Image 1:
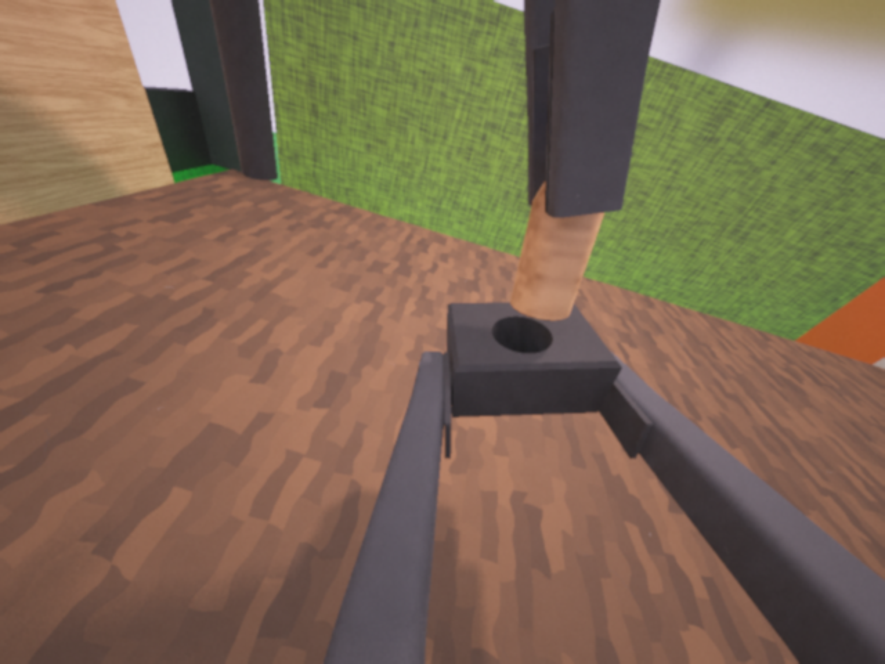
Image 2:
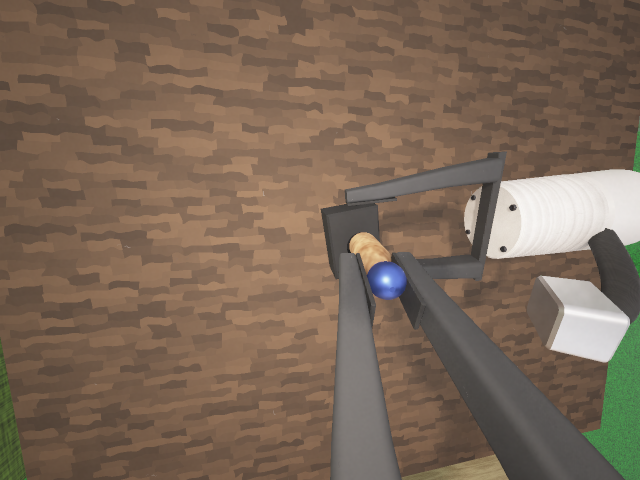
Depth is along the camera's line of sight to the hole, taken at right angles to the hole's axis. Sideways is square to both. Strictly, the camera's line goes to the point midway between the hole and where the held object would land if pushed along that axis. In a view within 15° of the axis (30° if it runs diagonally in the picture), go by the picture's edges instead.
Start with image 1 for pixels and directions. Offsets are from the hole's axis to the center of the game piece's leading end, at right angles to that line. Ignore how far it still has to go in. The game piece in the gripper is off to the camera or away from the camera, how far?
Away from the camera, 3.0 mm.
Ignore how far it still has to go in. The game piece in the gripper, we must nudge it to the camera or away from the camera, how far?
To the camera, 3.0 mm.
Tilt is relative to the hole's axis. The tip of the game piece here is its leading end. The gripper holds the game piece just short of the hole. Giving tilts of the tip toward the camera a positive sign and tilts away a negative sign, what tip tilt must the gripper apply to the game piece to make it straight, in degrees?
-10°
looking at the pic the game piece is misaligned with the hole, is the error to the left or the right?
to the right
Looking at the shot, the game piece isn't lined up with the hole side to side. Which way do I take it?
Left
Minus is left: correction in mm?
-3.8 mm
